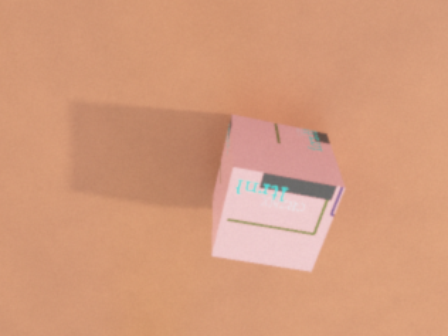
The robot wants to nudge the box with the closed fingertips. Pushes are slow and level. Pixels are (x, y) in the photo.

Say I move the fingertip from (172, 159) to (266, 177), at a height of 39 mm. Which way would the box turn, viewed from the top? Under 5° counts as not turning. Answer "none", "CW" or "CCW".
CW

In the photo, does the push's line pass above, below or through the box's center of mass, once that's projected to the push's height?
Above it

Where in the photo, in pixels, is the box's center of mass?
(271, 192)
